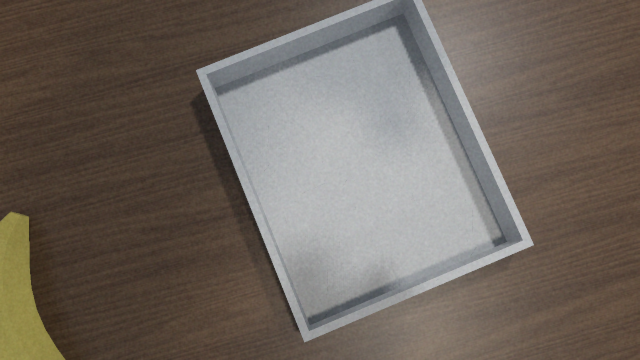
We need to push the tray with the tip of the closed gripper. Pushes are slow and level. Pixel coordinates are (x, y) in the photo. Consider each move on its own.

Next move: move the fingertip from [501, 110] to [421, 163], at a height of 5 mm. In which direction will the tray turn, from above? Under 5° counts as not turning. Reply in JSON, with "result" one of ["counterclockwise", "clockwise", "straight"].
{"result": "clockwise"}

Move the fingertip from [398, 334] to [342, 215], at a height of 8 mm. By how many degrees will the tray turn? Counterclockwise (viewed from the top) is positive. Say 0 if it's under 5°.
-13

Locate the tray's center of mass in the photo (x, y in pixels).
[359, 162]

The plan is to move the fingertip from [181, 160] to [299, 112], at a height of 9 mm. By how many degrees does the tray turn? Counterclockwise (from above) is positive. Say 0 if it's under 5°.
-18

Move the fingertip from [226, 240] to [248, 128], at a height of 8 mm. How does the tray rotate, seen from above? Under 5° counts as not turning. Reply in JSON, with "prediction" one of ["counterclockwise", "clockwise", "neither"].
{"prediction": "clockwise"}

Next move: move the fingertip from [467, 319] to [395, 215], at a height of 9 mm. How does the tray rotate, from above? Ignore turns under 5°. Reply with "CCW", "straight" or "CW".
straight

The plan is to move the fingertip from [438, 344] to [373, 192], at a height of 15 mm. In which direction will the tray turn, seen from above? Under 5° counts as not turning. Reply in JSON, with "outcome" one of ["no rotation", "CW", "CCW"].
{"outcome": "no rotation"}
